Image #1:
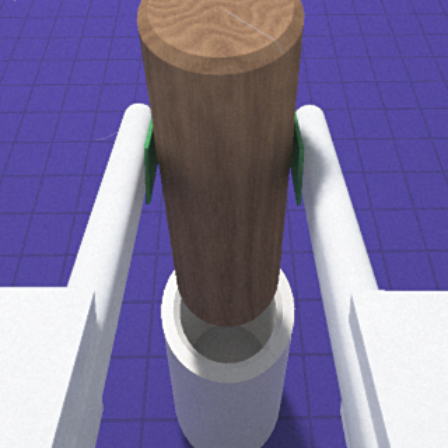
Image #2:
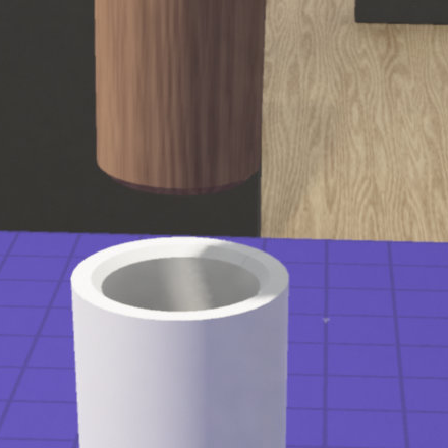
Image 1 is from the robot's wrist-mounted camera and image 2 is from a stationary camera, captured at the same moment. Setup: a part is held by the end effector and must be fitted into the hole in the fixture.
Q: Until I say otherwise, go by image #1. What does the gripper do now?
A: It's lined up and straight, so guide it straight in.
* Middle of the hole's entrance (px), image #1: (227, 305)
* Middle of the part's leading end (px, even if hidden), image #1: (227, 272)
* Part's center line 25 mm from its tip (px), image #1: (226, 230)
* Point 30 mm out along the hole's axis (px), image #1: (228, 258)
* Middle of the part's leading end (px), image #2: (178, 170)
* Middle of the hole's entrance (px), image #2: (180, 276)
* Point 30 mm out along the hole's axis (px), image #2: (178, 127)
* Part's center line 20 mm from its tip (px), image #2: (180, 66)
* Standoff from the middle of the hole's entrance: 21.6 mm
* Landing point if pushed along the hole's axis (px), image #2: (180, 276)
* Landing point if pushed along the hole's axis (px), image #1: (227, 305)
